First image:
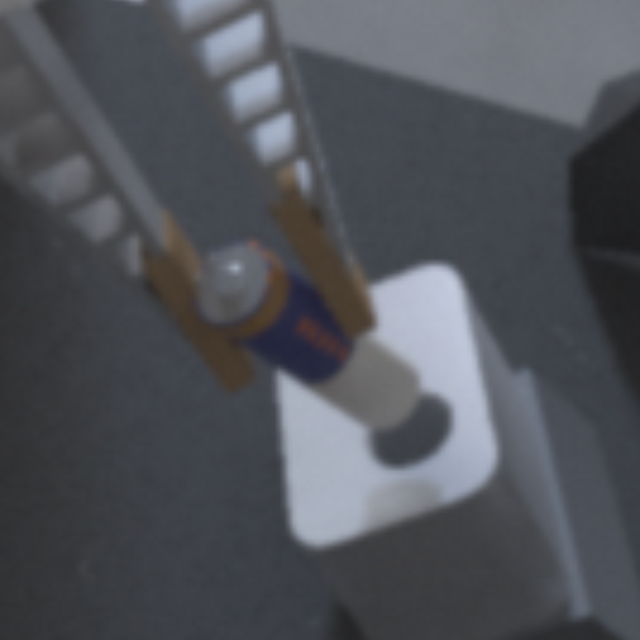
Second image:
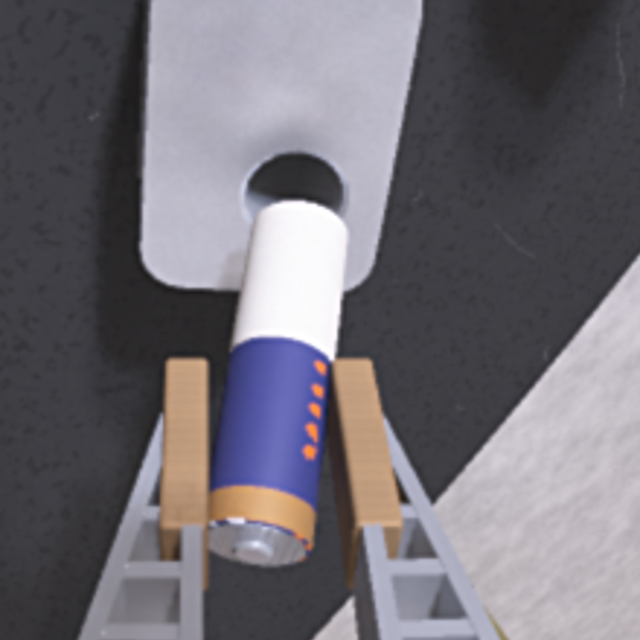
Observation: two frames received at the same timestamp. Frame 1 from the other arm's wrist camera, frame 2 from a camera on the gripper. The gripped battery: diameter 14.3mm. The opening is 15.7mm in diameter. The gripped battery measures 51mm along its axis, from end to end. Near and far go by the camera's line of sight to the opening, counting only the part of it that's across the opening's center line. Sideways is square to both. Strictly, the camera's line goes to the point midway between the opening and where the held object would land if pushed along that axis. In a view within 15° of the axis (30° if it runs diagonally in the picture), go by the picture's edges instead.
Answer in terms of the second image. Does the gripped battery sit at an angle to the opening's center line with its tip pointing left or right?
right

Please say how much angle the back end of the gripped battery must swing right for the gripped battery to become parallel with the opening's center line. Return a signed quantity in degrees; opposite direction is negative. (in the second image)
+12.2

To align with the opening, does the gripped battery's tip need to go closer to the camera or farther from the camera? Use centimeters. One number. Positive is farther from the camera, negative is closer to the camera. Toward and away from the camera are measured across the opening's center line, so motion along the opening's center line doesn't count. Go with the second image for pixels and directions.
+0.06

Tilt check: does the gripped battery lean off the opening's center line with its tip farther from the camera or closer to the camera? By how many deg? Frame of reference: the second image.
15.4° closer

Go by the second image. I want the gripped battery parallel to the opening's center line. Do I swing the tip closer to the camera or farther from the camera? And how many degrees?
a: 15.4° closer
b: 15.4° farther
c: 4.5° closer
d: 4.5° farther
b

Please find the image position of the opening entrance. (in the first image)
(408, 430)

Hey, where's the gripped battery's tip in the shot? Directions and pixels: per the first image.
(385, 391)

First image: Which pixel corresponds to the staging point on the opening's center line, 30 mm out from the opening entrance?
(339, 319)

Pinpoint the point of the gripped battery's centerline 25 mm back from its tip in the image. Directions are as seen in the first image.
(313, 341)

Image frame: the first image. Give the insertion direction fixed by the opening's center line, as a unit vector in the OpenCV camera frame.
[0.42, 0.69, 0.59]

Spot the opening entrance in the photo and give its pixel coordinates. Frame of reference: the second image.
(294, 198)

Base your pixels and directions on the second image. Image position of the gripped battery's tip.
(299, 231)

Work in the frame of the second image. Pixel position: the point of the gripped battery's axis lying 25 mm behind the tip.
(279, 374)

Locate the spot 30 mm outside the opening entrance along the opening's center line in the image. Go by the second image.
(311, 318)

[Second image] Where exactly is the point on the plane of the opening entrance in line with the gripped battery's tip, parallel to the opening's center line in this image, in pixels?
(294, 195)

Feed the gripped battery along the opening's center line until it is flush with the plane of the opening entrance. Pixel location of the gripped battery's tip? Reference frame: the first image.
(407, 427)
